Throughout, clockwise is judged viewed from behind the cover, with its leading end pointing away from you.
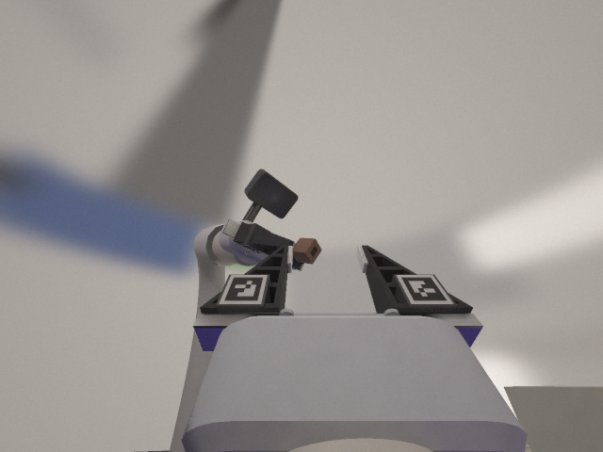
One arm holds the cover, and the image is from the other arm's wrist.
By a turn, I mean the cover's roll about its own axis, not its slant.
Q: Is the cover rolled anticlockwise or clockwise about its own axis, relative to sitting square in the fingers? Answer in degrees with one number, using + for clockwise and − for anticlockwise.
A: -22.1
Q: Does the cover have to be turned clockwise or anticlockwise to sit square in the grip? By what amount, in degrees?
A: Clockwise, 22.1 degrees
